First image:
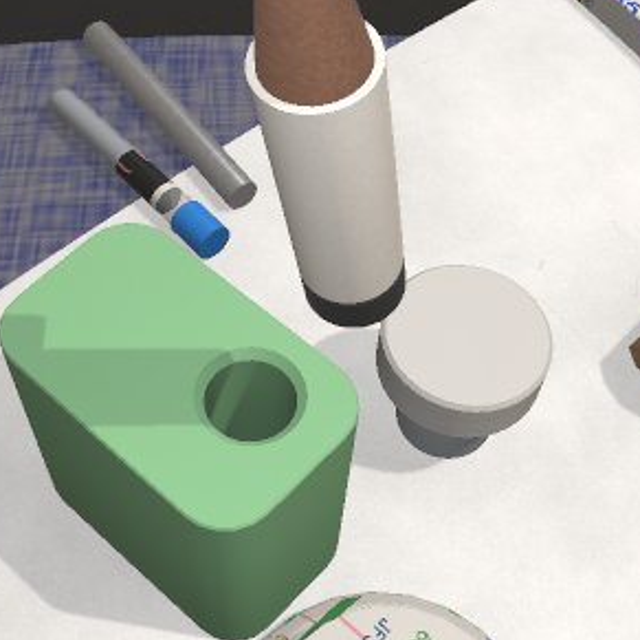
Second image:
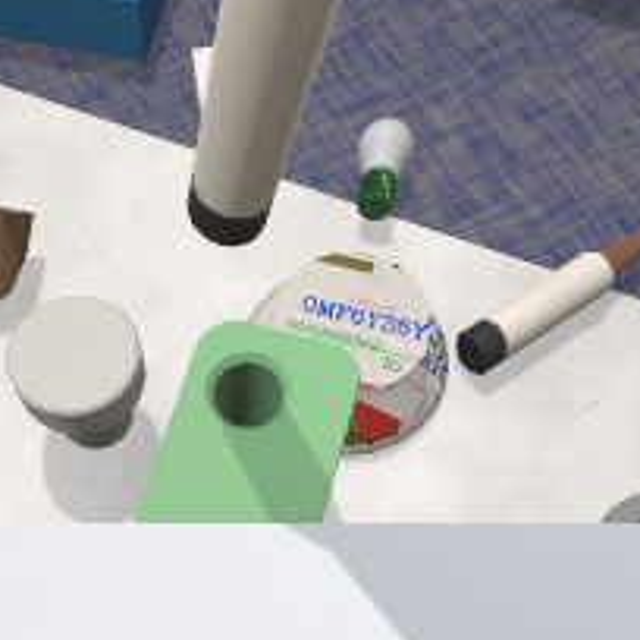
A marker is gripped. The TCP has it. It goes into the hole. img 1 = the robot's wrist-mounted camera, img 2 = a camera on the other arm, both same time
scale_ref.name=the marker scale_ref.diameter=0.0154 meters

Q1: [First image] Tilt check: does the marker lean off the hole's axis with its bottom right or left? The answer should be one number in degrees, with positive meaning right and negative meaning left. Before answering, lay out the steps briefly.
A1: Bottom at (355, 285)
50 mm back along its center line: (317, 76)
If it were straight, that would be at (383, 33)
The difference has a component of 65.2 px left
At about 8.89 px/mm, that's 65.2 / 8.89 = 7.3 mm
Its top leans asin(7.3 / 50) = 8° that way, so its bottom points right
Answer: 8
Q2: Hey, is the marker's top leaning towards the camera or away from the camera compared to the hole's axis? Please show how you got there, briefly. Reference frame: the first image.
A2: If it were straight, the marker would be seen about 36° from end-on
It's seen about 28° from end-on
Its top leans 36 - 28 = 8° towards the camera, so its bottom points away from the camera
Answer: towards
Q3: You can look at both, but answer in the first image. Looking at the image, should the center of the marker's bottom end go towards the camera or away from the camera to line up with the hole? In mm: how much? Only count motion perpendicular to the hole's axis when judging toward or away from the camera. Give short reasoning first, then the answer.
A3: The first image: bottom at (355, 285), hole at (250, 395)
The second image: bottom at (226, 213), hole at (248, 390)
Let g be the gap along the axis, d the offset away from the first image's camera, and s the offset to the right in the first image
s ≈ 16.3 mm
In the first image it looks 16.2 mm out along the axis: 0.5 g + 0.86 d - 0.07 s = 16.2
In the second image it looks 32.4 mm out along the axis: 0.5 g - 0.37 d + 0.78 s = 32.4
Solving: g = 38.0 mm, d = -1.9 mm
Answer: away, 1.9 mm
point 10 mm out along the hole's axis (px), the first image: (249, 366)
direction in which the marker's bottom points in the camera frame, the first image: [0.16, 0.29, 0.94]
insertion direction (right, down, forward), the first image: [0.01, 0.42, 0.91]
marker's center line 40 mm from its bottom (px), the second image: (275, 15)
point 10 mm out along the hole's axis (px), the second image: (249, 367)
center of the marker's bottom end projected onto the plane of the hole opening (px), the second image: (228, 332)
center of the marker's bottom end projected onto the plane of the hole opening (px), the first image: (340, 408)
